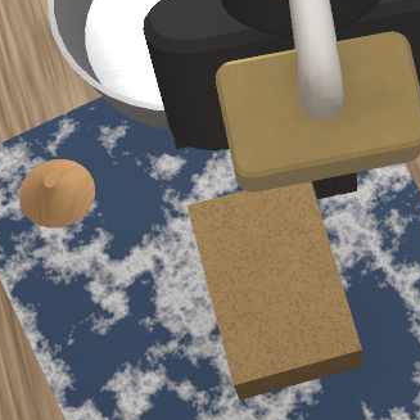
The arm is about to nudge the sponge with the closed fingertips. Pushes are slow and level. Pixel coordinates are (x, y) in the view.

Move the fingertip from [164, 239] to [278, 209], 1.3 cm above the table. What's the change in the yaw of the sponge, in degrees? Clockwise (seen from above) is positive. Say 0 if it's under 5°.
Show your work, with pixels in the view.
In the view, it goes mostly right.
The center of mass is at [274, 285].
The push's line passes above the center of mass.
Pushing right, above the center of mass, turns it clockwise.
Answer: 40
